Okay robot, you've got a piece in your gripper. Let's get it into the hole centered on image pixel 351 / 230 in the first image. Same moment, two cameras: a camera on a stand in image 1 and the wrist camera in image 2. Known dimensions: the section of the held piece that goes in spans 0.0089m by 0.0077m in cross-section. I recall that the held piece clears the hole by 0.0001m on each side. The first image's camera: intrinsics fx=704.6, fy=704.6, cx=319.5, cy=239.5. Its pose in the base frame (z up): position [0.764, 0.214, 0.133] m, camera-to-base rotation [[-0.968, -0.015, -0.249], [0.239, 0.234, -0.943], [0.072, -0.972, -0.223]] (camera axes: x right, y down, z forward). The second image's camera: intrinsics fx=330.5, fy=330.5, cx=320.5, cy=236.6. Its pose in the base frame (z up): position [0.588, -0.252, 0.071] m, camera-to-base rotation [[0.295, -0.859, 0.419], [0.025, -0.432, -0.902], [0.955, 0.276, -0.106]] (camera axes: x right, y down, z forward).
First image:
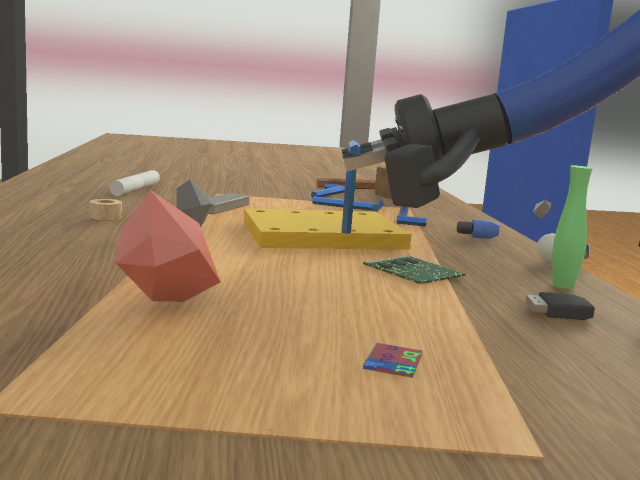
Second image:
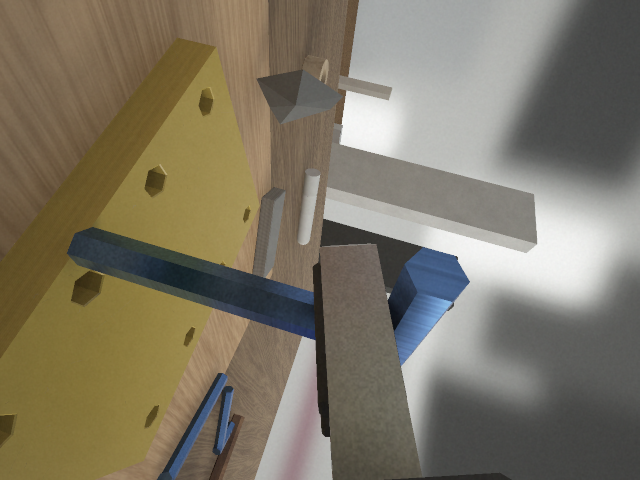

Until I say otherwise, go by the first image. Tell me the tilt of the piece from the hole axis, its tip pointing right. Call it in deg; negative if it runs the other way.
0
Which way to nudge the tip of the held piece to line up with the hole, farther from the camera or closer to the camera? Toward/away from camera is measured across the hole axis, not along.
farther
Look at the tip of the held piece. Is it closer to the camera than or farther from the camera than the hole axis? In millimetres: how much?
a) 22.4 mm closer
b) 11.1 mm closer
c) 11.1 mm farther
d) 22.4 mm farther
b
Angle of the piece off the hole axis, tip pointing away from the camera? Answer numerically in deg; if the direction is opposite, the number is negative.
2
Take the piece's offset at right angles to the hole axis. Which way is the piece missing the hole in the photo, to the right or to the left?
It's missing it to the left.
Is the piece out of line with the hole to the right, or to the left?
left
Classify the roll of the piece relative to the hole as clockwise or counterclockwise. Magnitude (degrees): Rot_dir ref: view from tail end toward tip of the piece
clockwise, 13°
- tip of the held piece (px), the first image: (346, 232)
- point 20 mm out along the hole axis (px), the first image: (353, 206)
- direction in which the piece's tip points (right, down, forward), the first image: [-0.08, 0.97, 0.25]
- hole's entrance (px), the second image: (88, 287)
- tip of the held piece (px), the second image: (83, 245)
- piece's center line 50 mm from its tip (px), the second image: (297, 310)
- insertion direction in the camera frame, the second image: [-0.96, -0.28, 0.11]
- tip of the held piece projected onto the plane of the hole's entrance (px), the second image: (82, 244)
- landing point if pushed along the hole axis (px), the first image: (346, 232)
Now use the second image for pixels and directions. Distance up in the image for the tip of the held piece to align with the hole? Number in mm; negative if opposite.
-8.5
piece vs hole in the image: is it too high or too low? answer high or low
high
